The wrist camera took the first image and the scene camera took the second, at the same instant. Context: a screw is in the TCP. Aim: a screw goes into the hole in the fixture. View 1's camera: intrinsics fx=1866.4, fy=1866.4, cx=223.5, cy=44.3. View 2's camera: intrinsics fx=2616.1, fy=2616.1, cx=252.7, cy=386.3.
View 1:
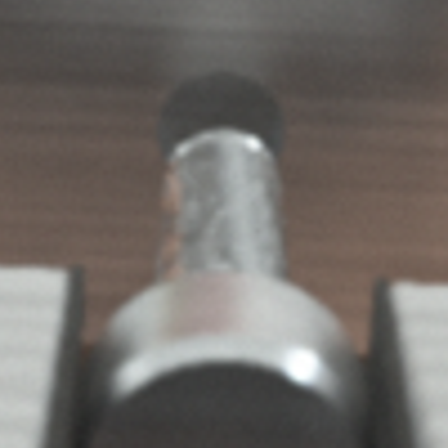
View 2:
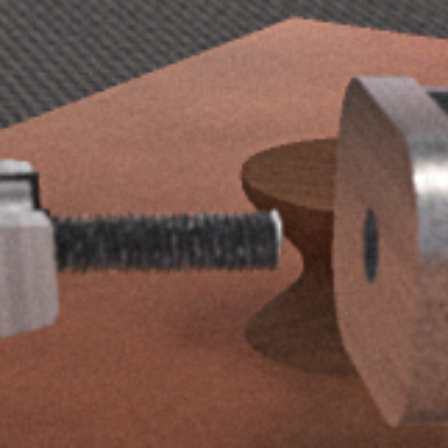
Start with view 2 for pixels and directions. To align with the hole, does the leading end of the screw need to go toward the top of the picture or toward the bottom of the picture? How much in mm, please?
0.7 mm down
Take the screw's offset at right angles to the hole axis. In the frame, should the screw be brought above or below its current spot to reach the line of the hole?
Below
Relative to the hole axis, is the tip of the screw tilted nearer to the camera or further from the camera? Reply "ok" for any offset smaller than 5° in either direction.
ok
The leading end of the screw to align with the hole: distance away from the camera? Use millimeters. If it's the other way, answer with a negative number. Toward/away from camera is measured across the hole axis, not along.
0.2
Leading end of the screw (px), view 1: [222, 183]
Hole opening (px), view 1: [221, 132]
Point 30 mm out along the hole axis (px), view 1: [222, 312]
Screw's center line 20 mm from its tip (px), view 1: [223, 314]
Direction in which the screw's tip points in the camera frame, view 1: [0.00, -0.31, 0.95]
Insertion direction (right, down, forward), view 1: [0.00, -0.31, 0.95]
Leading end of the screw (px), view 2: [277, 241]
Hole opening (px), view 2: [370, 246]
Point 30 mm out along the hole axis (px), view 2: [130, 249]
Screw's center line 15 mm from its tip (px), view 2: [156, 243]
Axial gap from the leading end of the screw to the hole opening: 11.8 mm
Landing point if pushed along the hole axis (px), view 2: [371, 240]
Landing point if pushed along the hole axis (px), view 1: [221, 122]
